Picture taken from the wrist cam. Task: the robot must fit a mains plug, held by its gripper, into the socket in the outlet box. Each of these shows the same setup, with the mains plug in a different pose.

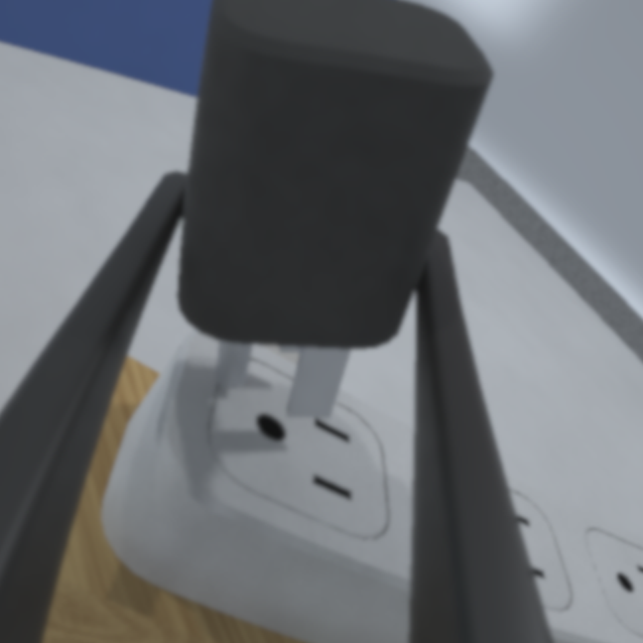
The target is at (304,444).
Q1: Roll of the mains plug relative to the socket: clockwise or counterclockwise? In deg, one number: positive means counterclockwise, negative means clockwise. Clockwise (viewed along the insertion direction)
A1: 12
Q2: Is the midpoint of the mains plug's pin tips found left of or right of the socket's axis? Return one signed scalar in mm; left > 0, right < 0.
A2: 10.1
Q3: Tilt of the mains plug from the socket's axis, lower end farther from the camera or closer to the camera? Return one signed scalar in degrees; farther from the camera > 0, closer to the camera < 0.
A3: 19
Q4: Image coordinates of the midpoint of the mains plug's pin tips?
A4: (269,380)
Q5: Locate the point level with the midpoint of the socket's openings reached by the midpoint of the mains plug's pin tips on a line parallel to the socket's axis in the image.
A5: (255,398)

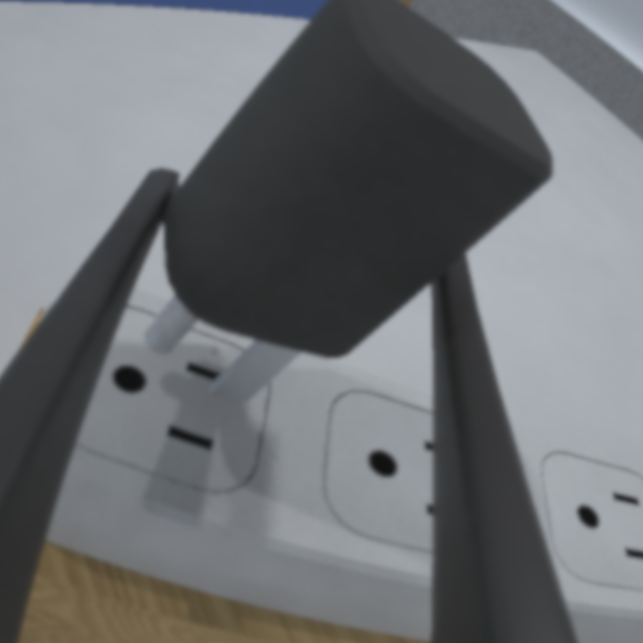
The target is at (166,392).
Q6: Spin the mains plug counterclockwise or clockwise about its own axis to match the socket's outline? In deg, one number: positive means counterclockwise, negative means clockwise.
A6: -20
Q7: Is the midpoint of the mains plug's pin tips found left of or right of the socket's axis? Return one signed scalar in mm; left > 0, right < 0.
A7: -1.5
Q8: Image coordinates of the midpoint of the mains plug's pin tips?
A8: (193,351)
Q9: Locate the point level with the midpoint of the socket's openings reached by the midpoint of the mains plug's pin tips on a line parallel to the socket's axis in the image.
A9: (184,373)

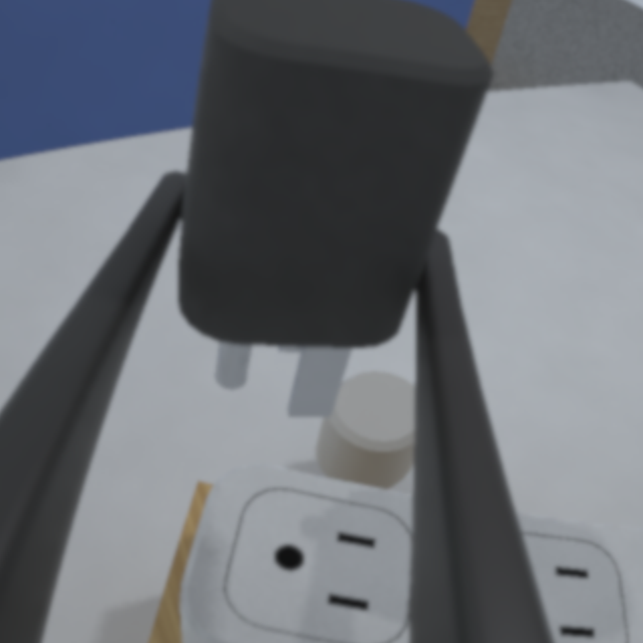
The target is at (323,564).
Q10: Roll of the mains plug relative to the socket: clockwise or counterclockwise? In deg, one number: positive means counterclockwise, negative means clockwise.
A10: 18
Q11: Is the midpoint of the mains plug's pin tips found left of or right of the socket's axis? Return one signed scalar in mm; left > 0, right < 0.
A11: 14.7
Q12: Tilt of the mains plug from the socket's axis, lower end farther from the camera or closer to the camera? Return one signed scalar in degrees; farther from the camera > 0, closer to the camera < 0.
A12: 1
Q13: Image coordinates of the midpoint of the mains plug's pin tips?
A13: (269,380)
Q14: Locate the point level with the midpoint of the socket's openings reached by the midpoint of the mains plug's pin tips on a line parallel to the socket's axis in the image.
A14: (252,491)
